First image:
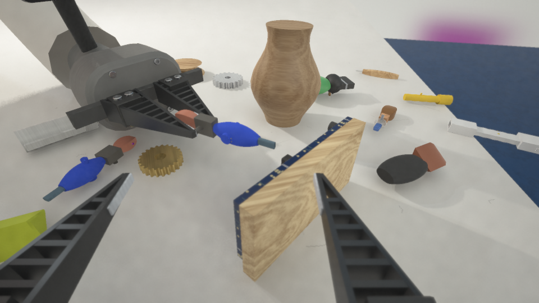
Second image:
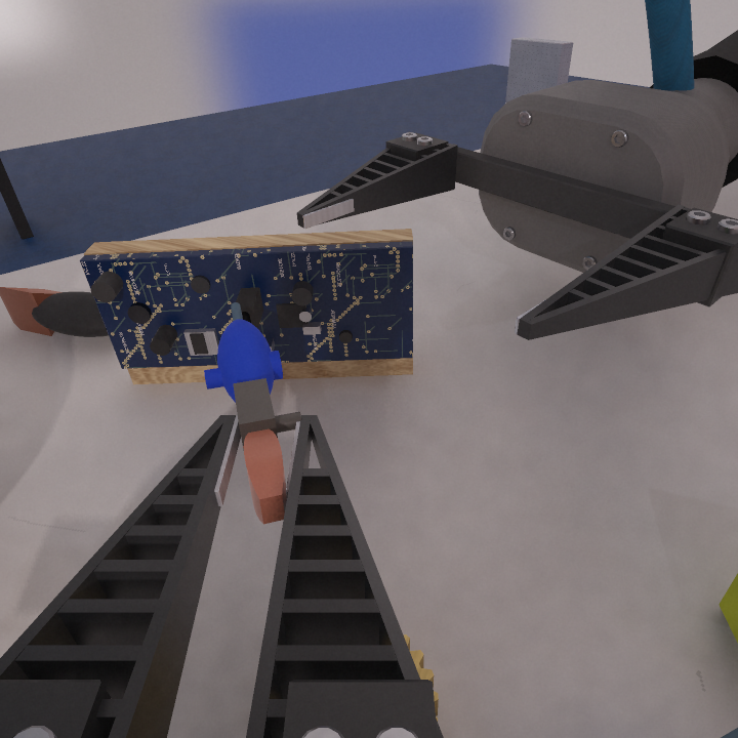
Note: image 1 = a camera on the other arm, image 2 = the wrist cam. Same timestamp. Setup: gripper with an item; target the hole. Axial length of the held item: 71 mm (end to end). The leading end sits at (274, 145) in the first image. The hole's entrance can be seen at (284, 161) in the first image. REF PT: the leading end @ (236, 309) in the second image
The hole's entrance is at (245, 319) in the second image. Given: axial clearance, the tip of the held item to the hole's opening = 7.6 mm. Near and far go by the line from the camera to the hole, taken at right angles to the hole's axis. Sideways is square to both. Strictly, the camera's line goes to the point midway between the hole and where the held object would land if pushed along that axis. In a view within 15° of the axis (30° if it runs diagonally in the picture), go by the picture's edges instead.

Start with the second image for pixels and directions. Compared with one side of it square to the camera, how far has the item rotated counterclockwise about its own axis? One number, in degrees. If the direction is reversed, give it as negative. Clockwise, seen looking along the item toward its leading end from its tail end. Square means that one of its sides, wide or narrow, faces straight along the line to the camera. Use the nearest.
-1.0
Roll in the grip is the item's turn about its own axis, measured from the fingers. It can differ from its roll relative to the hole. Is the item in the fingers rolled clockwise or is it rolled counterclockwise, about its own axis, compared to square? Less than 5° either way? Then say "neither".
neither
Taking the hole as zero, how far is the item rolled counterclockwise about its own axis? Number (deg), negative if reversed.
-2.6
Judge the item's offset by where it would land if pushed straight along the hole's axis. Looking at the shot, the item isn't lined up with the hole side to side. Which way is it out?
Left
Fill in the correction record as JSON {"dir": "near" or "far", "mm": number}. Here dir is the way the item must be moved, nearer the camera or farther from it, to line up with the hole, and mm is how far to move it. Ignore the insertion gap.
{"dir": "far", "mm": 7}
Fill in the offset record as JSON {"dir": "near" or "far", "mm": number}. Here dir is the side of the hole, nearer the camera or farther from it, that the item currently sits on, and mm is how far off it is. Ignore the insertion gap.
{"dir": "near", "mm": 7}
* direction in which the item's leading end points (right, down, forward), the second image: [-0.27, -0.56, 0.78]
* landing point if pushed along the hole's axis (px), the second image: (241, 296)
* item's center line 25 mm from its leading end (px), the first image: (237, 134)
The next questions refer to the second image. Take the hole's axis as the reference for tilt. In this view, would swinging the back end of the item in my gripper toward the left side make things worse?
No
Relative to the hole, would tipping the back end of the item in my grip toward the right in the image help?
No
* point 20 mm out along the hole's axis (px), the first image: (259, 147)
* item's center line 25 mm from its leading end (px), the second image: (245, 360)
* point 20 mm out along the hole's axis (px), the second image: (232, 359)
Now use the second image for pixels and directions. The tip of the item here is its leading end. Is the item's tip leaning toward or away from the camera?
It's leaning away from the camera.
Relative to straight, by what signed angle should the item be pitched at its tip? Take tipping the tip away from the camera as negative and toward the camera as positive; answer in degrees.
+7.4°
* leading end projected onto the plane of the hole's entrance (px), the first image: (285, 151)
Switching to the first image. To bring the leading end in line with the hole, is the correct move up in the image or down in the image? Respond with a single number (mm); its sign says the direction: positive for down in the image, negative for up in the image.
+5
